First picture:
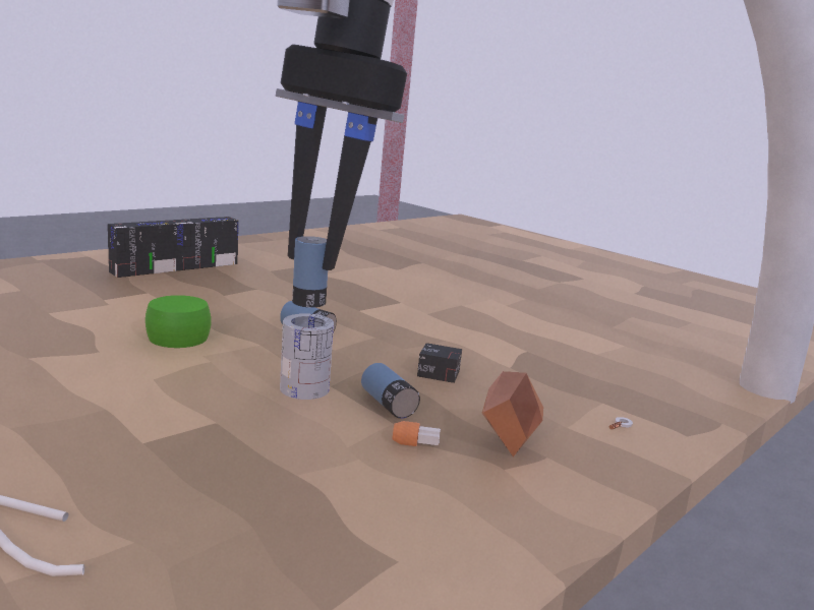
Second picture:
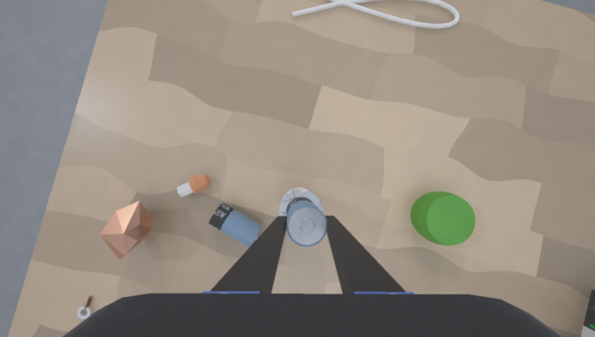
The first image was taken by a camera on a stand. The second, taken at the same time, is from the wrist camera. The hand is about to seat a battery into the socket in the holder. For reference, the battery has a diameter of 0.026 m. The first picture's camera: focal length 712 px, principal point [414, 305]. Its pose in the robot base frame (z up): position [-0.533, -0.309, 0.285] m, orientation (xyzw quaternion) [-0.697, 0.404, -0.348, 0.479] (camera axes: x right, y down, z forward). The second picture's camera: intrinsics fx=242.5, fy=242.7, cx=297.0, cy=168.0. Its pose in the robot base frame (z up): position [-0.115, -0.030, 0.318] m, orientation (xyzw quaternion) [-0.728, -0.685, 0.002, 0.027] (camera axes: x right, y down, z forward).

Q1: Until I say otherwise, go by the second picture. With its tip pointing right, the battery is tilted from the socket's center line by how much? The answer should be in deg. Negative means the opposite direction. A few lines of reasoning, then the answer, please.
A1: Tip at [302, 214]
50 mm back along its center line: [307, 226]
If it were straight, that would be at [307, 226]
The difference has a component of 0.0 px right
At about 1.59 px/mm, that's 0.0 / 1.59 = 0.0 mm
Its tail end leans asin(0.0 / 50) = 0° that way
Answer: 0
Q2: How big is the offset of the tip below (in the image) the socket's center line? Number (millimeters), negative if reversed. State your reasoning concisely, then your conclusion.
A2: Tip at [302, 214], socket at [301, 211]
Gap along the axis ≈ 15.7 mm
Pushed straight in, it lands at [301, 211]
Its miss has a component of 0.0 px toward the top of the picture
Scale that way ≈ 1.12 px/mm
Offset = 0.0 / 1.12 = 0.0 mm
Answer: 0.0
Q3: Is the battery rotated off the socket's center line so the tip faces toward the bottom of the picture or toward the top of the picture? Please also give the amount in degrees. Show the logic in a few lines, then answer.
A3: Tip at [302, 214]
50 mm back along its center line: [307, 226]
If it were straight, that would be at [307, 226]
The difference has a component of 0.0 px toward the bottom of the picture
At about 1.61 px/mm, that's 0.0 / 1.61 = 0.0 mm
Its tail end leans asin(0.0 / 50) = 0° that way
Answer: 0 degrees
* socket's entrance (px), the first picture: [308, 321]
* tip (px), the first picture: [309, 302]
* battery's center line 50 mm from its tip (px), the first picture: [312, 239]
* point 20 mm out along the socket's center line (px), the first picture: [309, 297]
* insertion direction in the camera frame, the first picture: [-0.10, 0.95, 0.30]
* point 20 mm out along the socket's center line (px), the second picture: [302, 215]
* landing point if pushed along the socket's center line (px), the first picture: [308, 321]
